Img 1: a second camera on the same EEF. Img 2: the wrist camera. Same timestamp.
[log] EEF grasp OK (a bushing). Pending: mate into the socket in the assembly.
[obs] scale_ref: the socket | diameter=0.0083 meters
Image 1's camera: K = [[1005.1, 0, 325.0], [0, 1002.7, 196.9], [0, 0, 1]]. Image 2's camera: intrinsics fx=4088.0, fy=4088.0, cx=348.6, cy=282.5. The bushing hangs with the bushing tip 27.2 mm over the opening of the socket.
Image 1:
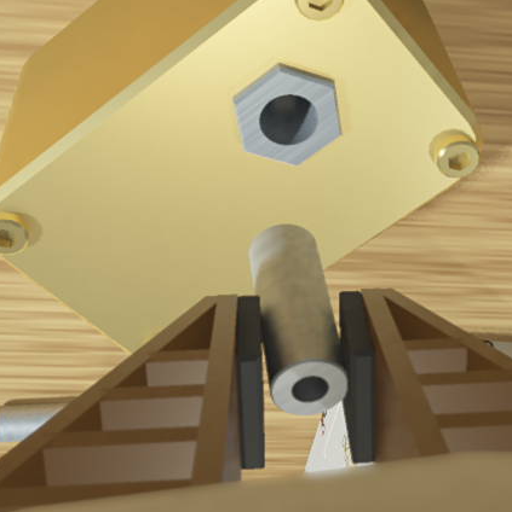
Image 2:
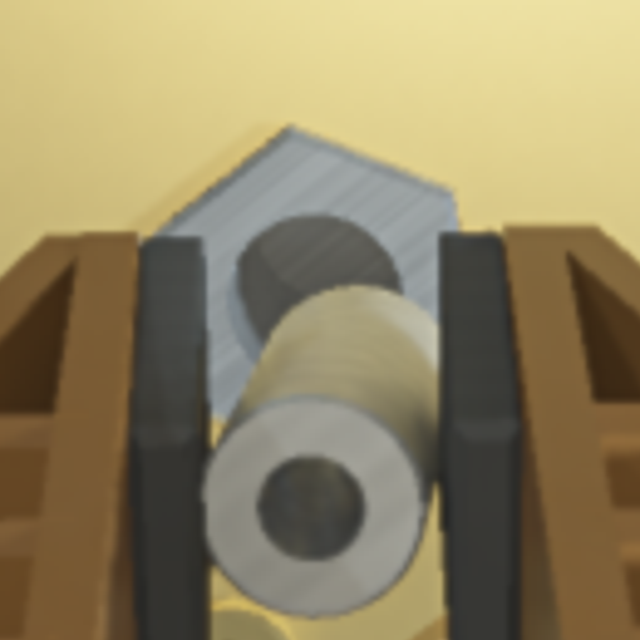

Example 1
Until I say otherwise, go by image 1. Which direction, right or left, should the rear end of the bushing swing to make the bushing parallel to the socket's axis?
left

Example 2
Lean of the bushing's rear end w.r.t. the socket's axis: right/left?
right

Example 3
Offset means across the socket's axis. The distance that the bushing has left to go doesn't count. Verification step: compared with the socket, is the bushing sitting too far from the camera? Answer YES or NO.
YES

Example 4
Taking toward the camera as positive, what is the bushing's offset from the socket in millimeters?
-1.2 mm
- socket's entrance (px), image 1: [288, 120]
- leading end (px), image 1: [283, 251]
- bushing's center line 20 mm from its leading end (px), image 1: [307, 373]
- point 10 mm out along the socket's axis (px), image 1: [295, 159]
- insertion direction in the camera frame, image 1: [-0.11, -0.58, 0.81]
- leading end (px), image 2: [358, 385]
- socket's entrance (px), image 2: [315, 301]
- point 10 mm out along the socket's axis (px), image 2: [306, 341]
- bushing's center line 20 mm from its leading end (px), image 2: [316, 494]
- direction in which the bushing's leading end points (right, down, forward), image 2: [0.08, -0.17, 0.98]
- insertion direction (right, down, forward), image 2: [0.03, -0.17, 0.98]
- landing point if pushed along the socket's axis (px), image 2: [376, 269]
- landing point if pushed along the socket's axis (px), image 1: [268, 130]
